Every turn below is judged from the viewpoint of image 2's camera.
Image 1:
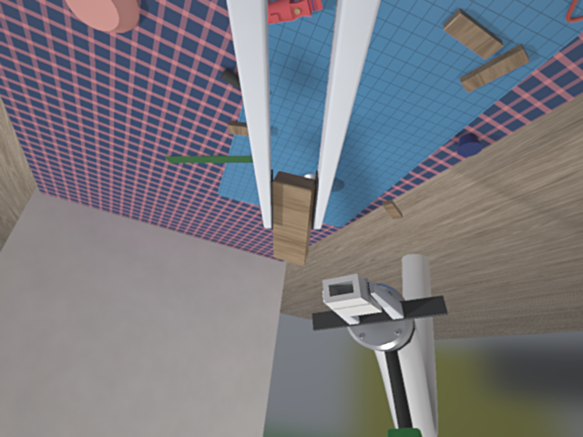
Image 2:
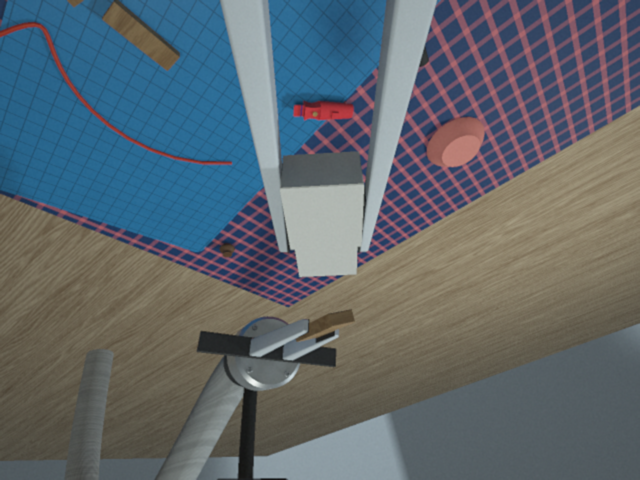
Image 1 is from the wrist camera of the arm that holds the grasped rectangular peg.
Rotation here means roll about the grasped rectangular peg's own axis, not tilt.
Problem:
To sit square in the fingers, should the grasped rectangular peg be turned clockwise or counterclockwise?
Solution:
clockwise

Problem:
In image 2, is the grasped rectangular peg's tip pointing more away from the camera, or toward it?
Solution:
toward

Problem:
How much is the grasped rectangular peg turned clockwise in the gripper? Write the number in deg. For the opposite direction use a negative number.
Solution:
-18
